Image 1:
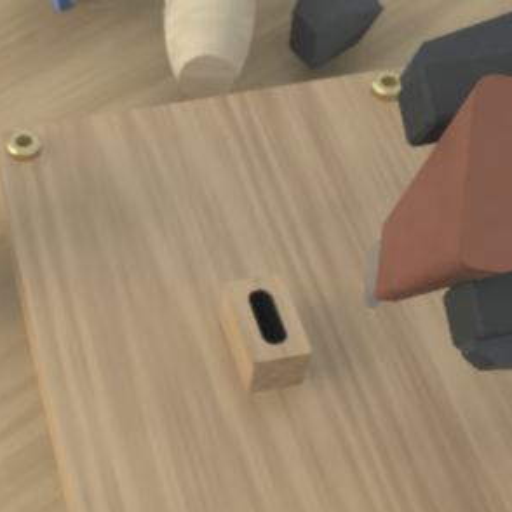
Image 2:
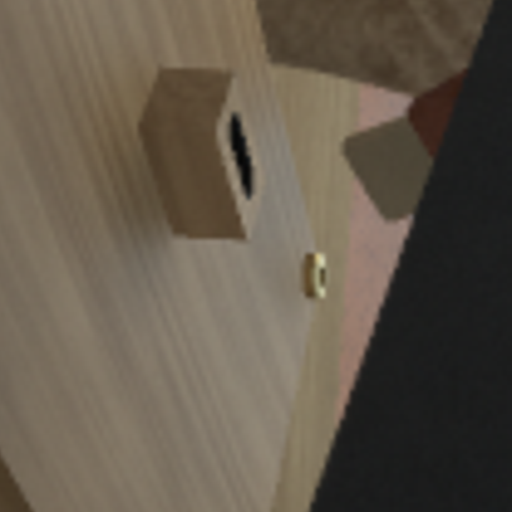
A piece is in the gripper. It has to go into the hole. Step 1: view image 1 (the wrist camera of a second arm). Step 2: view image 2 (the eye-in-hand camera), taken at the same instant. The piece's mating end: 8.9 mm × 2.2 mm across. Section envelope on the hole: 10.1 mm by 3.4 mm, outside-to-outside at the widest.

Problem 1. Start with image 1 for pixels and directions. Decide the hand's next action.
Tilt the piece's tail end 11° left and 24° farther from the camera, pivoting on its tip. Roll it 19° counterclockwise, as seen from its tail end. Shift the piece 12.7 mm left and 1.9 mm farther from the camera. Then push it straight in.
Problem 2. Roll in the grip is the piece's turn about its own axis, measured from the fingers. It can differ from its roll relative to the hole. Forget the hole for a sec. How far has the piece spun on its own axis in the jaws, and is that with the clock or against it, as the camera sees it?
19 degrees with the clock
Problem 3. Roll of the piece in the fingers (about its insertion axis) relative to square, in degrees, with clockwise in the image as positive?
19°
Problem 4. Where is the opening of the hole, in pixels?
[267, 316]
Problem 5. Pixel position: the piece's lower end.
[372, 276]
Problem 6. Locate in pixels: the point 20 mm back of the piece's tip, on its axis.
[428, 231]
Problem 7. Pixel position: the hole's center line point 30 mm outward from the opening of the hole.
[298, 164]
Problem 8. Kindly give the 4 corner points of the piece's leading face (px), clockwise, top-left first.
[368, 245], [383, 247], [377, 308], [361, 306]
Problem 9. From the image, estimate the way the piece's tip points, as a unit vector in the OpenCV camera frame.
[-0.03, 0.08, 1.00]
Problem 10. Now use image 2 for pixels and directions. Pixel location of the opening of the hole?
[242, 156]
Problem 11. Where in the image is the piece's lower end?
[366, 181]
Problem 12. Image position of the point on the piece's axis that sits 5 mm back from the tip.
[413, 164]
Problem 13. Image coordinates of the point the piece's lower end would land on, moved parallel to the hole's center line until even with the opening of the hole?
[201, 175]
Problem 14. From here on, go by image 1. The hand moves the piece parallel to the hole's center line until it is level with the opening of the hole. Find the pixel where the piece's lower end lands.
[350, 345]
